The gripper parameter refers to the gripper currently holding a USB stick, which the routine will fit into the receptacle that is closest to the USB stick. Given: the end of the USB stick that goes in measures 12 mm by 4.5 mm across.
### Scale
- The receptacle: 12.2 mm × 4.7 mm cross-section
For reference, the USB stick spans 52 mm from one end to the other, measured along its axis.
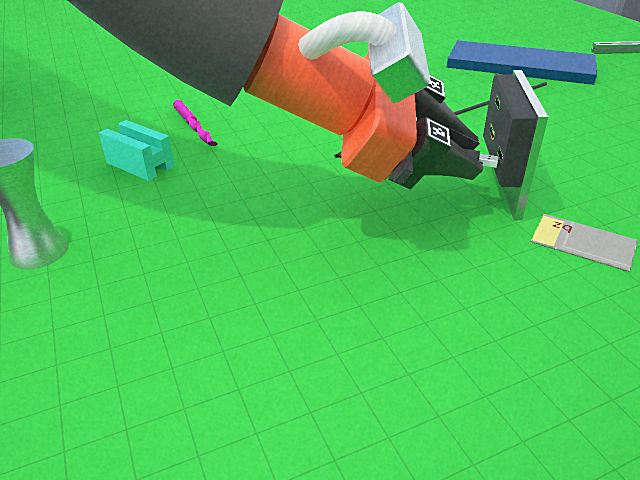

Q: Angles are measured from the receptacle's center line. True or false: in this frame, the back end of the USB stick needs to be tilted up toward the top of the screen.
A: False
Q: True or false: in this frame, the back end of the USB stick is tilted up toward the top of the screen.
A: True
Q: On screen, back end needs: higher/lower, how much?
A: Lower, 6°
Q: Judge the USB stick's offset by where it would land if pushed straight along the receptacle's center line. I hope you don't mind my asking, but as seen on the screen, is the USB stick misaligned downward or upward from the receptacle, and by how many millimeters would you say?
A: Downward, 5 mm
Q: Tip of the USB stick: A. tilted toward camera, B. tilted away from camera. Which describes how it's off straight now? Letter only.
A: A
